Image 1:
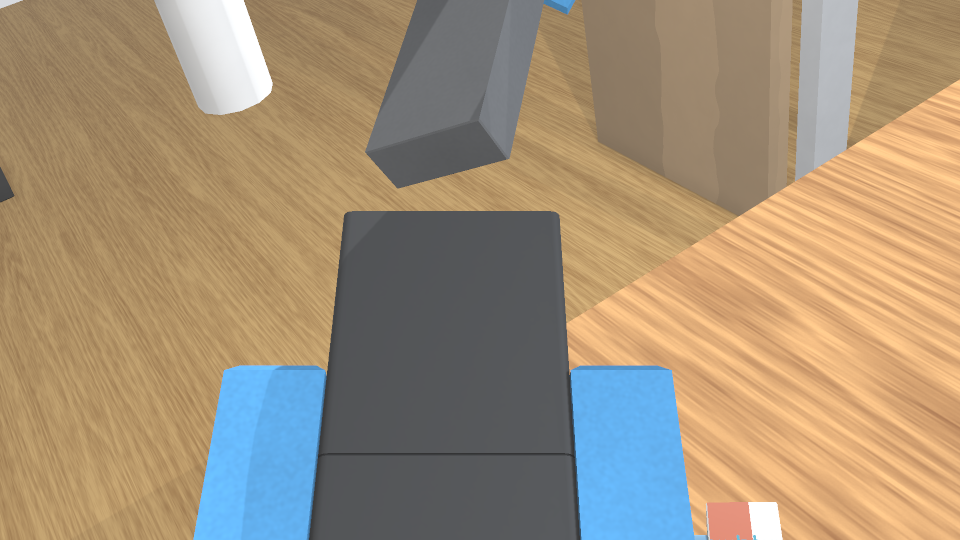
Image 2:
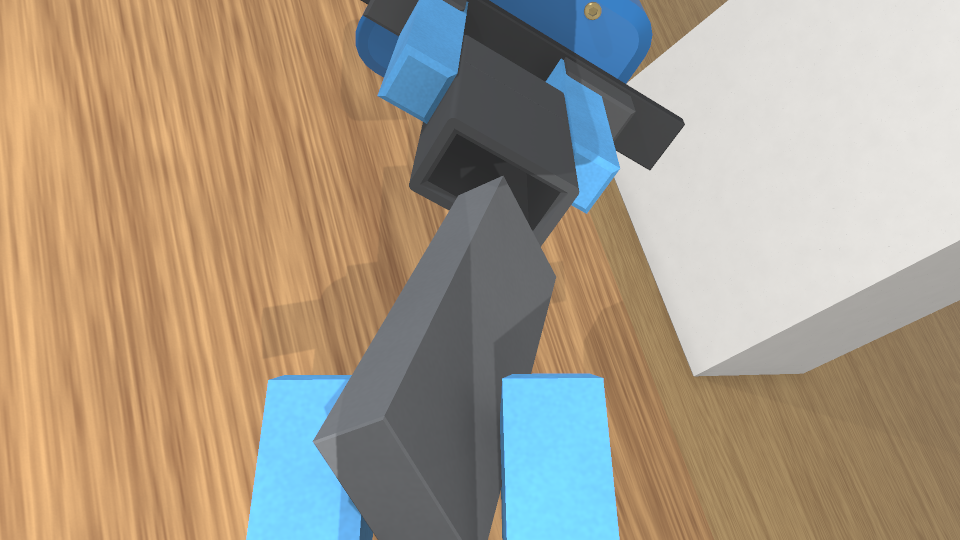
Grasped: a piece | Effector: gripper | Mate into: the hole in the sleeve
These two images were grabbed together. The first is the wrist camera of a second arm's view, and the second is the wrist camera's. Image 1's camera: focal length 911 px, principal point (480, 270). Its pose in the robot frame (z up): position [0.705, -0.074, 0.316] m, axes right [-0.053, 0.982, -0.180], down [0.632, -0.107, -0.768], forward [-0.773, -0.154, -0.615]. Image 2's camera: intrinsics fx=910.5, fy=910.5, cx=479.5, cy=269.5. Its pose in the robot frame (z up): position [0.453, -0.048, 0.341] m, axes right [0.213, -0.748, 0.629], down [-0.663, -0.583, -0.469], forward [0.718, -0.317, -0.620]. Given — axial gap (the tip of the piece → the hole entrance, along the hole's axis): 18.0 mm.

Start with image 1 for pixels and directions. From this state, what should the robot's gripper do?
Swing the piece's tail end 10 degrees left, pivoting on its leading end. Twist it 31 degrees counterclockwise, as seen from its tail end. Shift the piece 3.1 mm right. Then slide it straight in.

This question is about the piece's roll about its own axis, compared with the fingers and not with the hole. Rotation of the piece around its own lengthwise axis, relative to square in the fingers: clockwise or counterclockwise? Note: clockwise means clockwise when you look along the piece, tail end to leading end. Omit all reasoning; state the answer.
Counterclockwise

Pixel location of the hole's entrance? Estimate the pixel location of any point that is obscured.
(453, 249)

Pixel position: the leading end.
(435, 156)

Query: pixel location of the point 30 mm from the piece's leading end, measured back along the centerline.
(470, 34)

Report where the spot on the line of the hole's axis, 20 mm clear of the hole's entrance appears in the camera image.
(455, 149)

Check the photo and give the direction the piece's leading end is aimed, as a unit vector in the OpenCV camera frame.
[-0.18, 0.80, -0.57]

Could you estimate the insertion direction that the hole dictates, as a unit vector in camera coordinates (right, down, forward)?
[0.00, 0.82, -0.57]

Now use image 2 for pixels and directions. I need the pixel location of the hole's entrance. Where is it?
(494, 188)

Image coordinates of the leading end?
(508, 236)

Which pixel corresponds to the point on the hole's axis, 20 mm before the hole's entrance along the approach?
(492, 235)

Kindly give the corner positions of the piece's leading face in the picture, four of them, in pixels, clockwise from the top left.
(458, 194), (503, 175), (556, 276), (512, 293)

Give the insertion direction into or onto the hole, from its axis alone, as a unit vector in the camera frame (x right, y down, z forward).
[0.03, -0.50, 0.86]

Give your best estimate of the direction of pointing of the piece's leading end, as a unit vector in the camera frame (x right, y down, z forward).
[0.19, -0.42, 0.89]

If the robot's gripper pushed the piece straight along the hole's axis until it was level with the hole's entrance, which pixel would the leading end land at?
(508, 194)

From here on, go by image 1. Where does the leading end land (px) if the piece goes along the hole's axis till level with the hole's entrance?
(432, 247)

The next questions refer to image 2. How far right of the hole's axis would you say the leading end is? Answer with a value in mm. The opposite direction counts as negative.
2.9

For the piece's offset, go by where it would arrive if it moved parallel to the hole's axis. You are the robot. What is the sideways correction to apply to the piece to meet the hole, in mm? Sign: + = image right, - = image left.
-2.9 mm
